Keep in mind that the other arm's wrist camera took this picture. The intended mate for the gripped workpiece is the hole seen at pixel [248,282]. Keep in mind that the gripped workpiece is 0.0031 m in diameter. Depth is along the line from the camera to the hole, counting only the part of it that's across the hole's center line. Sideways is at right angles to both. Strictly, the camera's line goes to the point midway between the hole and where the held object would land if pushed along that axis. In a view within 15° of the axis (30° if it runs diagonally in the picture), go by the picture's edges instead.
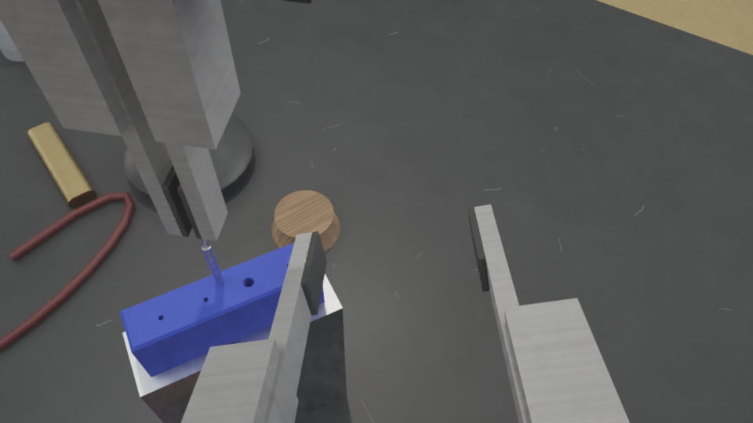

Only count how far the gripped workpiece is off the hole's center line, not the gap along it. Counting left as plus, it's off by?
9.4 mm

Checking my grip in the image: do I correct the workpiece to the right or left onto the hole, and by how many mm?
Right, 9.4 mm

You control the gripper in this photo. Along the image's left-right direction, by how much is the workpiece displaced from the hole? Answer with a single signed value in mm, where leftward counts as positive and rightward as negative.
+9.4 mm

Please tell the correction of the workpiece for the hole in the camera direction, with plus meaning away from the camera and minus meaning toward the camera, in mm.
-4.3 mm
